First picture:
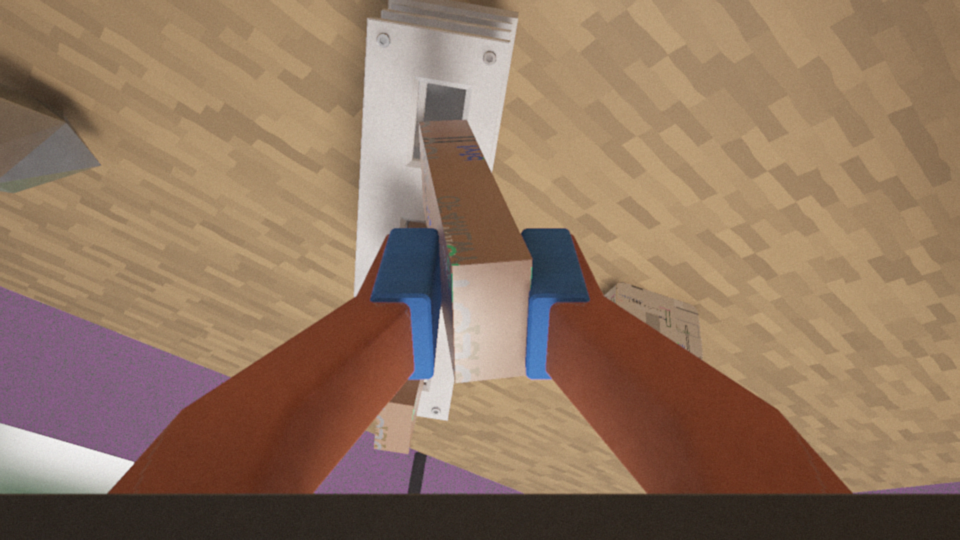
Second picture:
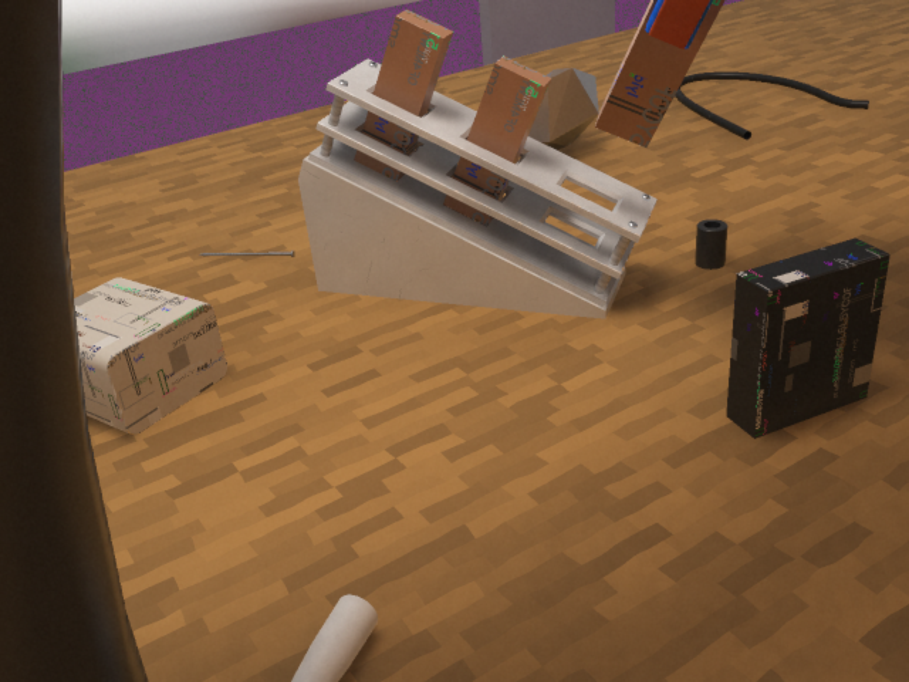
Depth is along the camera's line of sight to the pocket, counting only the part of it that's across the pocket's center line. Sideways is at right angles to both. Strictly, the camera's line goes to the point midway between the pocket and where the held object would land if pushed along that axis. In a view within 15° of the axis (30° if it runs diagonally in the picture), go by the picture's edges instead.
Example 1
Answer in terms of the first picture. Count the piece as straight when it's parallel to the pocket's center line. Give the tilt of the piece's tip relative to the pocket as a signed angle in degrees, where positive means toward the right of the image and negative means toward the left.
-12°
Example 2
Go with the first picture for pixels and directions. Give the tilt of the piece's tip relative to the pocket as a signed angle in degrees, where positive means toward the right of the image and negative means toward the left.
-12°
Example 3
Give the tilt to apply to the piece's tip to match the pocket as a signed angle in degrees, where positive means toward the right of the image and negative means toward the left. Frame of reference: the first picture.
+12°
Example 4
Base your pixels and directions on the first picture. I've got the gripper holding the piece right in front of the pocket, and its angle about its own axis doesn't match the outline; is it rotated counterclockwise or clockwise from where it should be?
It's rotated 9° counterclockwise from where it should be.
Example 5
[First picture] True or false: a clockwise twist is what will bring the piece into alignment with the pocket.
True
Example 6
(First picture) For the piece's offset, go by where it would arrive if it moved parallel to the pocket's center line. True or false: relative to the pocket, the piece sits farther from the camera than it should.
False
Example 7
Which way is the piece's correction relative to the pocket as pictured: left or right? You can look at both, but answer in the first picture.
Left
